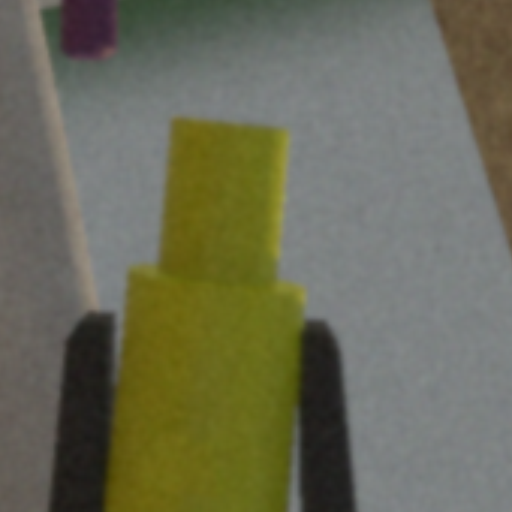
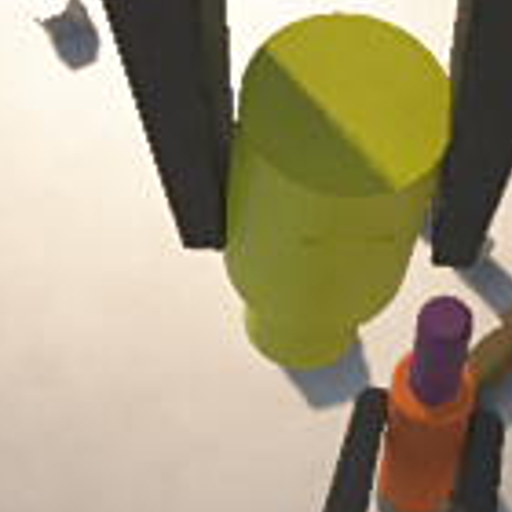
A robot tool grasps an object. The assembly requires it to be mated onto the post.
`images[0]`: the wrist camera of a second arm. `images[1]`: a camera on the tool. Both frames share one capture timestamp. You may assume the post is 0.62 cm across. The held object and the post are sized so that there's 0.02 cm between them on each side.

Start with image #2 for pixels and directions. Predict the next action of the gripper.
Tilt the object's back end 5° to the left and 5° toward the viewer, pivoting on its leading end. Move the object 15 mm to the right and 4 mm away from the viewer. Then push it straight on.

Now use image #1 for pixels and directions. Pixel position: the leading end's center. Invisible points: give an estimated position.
(229, 122)

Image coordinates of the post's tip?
(87, 57)

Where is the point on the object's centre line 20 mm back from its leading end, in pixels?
(212, 321)

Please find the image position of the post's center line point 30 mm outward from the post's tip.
(81, 347)

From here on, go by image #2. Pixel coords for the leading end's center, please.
(301, 317)

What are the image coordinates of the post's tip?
(446, 318)

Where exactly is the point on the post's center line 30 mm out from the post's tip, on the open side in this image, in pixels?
(468, 203)

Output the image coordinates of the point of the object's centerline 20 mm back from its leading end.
(320, 228)

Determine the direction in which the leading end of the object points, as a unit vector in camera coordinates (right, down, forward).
[-0.06, 0.44, 0.89]

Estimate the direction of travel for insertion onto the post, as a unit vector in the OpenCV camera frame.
[0.04, 0.38, 0.92]

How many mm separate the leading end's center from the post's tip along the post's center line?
7 mm

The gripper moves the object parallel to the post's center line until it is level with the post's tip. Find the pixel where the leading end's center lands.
(301, 340)

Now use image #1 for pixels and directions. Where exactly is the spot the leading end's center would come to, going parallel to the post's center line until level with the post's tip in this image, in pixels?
(229, 55)
